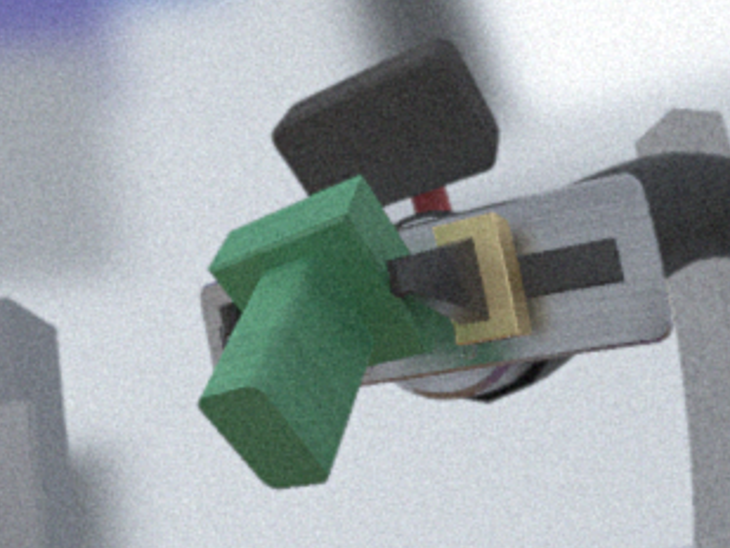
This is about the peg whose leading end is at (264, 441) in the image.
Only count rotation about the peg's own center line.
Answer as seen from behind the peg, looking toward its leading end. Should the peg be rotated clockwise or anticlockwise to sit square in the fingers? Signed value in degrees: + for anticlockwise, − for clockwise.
+4.4
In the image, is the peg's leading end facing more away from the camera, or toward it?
Toward
